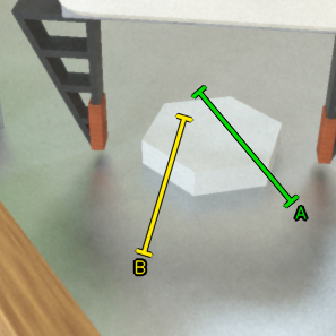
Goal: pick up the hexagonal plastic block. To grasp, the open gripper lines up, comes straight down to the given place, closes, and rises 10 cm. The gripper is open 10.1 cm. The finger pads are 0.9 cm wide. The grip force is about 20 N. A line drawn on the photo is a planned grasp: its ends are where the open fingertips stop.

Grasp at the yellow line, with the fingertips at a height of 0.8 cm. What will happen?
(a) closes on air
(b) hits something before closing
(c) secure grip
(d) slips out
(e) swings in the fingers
b
